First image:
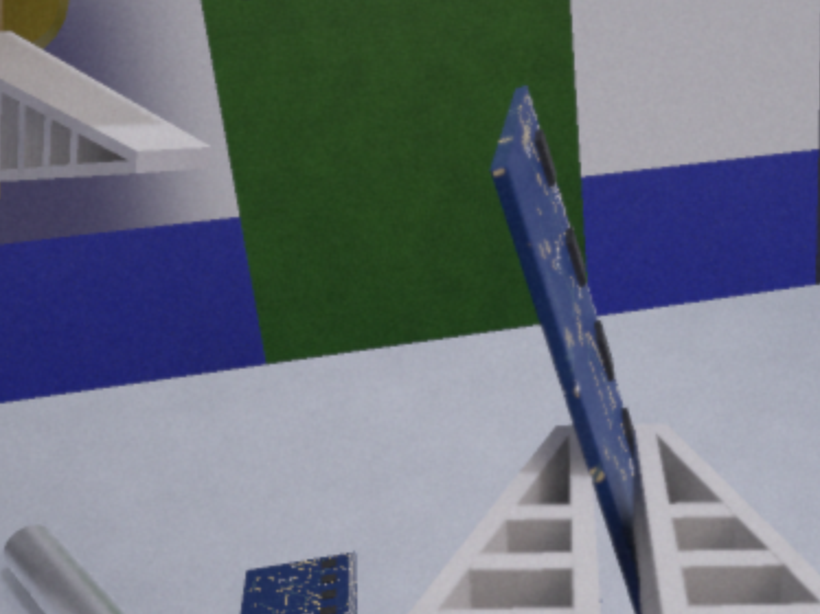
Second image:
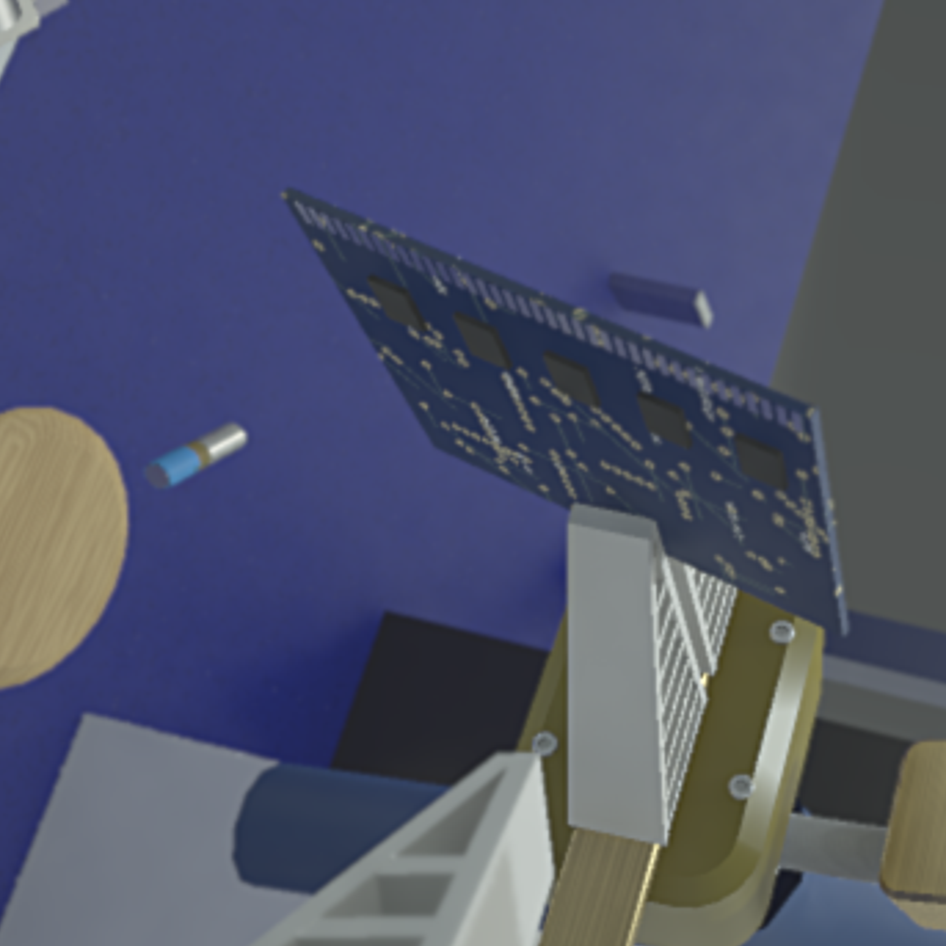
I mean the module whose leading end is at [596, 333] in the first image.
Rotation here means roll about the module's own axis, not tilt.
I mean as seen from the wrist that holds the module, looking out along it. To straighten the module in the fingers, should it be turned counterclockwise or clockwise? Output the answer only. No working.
clockwise

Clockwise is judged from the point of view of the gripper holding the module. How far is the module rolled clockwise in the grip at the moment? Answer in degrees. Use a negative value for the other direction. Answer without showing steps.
-16

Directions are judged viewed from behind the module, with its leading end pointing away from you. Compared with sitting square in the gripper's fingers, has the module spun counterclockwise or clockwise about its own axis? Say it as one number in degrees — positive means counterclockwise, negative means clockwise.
16

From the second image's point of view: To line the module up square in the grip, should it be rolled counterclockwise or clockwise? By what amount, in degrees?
counterclockwise, 16°
